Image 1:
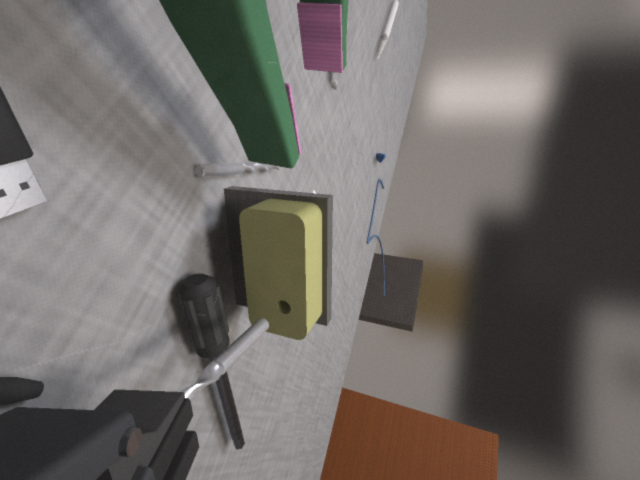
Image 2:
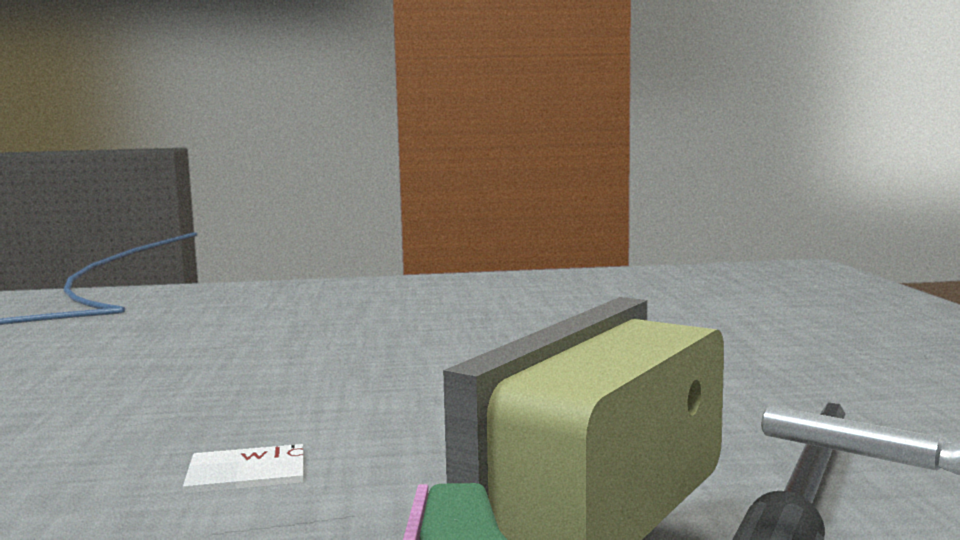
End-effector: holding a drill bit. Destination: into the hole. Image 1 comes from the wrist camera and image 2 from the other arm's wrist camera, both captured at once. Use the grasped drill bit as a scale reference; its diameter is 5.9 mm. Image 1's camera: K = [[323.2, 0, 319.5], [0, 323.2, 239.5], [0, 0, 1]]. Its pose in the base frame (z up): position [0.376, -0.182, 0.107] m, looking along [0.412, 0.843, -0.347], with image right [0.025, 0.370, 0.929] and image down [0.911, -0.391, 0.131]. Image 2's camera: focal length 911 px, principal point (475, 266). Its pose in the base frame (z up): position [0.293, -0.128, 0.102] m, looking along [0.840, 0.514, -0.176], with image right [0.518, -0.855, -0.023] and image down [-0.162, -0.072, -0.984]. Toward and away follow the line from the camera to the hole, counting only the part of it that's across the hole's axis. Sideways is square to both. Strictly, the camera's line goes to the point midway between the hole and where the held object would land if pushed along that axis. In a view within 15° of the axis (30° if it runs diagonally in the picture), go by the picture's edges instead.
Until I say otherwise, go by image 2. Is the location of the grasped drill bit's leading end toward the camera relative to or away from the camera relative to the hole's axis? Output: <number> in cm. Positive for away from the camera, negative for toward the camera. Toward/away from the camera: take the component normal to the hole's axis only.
0.06

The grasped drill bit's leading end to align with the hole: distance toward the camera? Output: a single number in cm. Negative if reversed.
0.06

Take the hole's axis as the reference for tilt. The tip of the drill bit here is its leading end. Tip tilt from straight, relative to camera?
4° away from the camera.

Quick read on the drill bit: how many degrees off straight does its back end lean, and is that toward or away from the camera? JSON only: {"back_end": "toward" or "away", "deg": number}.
{"back_end": "toward", "deg": 4}

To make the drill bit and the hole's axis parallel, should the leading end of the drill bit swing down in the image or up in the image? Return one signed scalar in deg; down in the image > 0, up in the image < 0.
1
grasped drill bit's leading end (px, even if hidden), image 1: (263, 323)
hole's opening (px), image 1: (283, 307)
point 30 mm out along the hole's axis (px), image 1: (247, 346)
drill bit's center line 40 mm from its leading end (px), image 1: (199, 385)
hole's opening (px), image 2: (694, 397)
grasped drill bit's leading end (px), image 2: (765, 420)
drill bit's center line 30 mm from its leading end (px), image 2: (934, 453)
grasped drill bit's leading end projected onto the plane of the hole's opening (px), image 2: (694, 407)
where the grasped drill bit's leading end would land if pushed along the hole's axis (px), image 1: (279, 306)

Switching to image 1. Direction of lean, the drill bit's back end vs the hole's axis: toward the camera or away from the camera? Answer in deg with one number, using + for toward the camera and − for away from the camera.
3

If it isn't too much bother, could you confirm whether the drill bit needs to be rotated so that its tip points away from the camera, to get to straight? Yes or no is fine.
No
